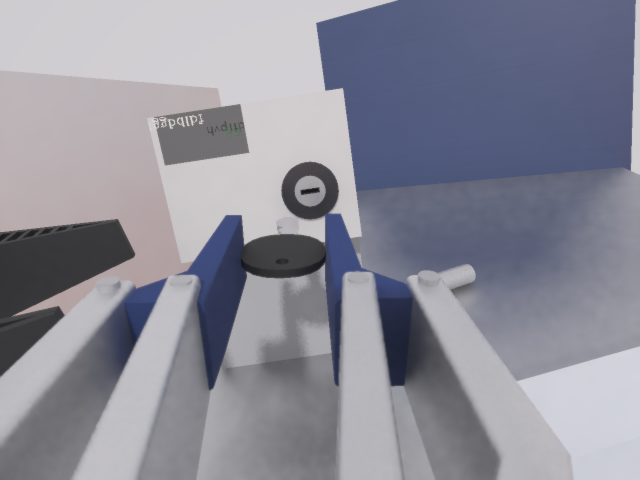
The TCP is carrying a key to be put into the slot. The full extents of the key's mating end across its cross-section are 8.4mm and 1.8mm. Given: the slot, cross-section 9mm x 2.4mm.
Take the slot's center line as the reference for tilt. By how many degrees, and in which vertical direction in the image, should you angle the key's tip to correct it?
9.1° down
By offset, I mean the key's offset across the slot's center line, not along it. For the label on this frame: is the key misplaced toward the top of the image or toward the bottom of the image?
Bottom
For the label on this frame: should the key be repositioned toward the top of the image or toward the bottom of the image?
Top
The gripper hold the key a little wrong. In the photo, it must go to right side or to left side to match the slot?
Right side
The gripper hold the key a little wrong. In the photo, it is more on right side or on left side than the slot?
Left side
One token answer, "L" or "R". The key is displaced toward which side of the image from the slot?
L
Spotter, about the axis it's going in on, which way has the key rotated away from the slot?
Clockwise
